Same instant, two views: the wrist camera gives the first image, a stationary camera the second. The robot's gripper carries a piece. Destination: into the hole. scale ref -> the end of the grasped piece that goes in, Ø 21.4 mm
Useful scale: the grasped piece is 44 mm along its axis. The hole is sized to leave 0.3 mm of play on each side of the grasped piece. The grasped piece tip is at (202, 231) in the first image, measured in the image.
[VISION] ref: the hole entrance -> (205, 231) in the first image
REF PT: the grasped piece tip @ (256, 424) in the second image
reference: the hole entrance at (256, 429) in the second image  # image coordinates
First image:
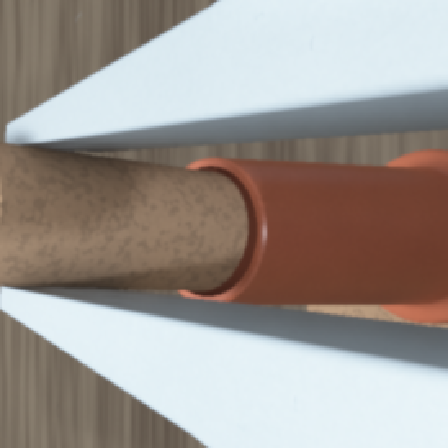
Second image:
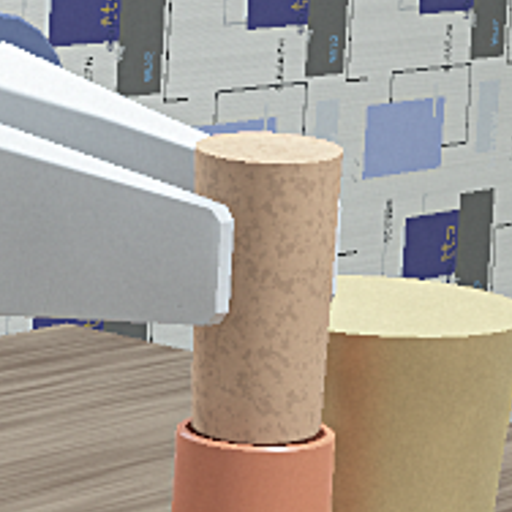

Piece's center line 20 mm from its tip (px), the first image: (98, 222)
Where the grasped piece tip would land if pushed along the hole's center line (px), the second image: (255, 429)
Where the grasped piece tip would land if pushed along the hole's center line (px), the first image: (206, 231)

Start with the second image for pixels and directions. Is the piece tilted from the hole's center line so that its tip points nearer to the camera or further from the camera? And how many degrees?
3° further

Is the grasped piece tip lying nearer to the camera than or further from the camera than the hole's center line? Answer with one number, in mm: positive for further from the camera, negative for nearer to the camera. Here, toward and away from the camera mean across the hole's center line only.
0.0

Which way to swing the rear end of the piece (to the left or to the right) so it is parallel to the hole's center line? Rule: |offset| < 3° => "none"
none

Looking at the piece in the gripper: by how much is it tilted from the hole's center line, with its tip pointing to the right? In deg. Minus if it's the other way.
1

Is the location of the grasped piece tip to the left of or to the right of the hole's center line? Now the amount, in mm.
0.0 mm
